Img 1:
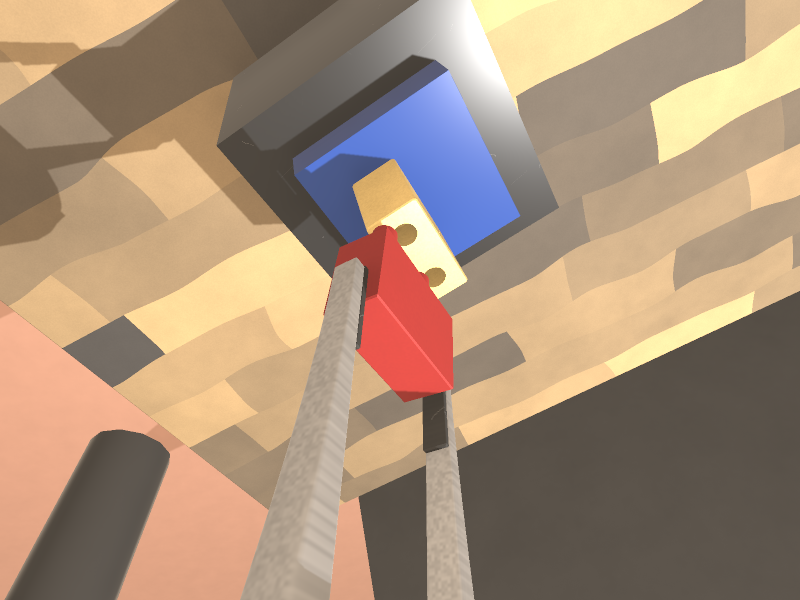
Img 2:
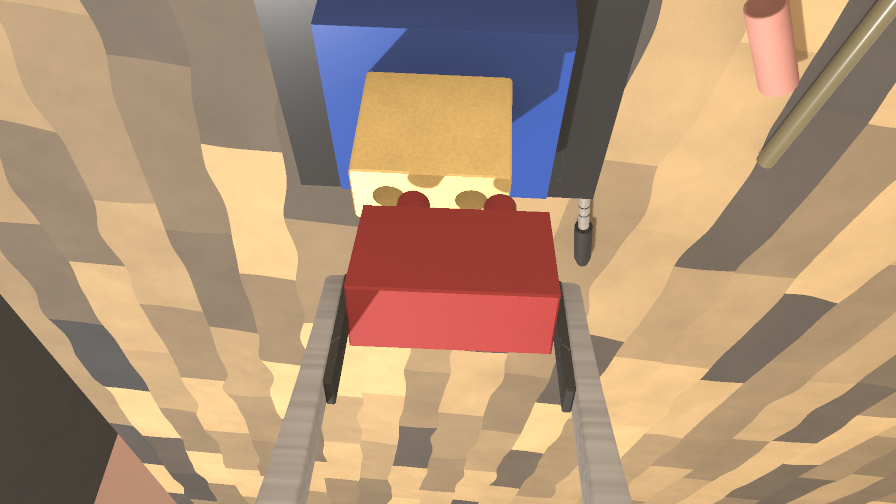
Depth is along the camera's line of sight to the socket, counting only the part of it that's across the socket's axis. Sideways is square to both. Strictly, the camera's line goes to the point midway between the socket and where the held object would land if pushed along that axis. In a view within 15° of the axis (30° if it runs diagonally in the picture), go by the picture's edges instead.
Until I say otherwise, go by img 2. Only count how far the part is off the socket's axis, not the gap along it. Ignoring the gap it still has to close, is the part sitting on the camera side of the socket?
Yes

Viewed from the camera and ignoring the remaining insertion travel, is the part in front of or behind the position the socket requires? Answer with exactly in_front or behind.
in_front

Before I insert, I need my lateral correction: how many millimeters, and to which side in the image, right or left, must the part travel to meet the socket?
6.1 mm, left

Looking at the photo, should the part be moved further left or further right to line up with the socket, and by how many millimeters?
Further left, 6.1 mm

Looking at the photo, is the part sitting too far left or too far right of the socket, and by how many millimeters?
Too far right, 6.1 mm

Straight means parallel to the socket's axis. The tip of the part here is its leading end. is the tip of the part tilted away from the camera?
yes

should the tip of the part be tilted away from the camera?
no
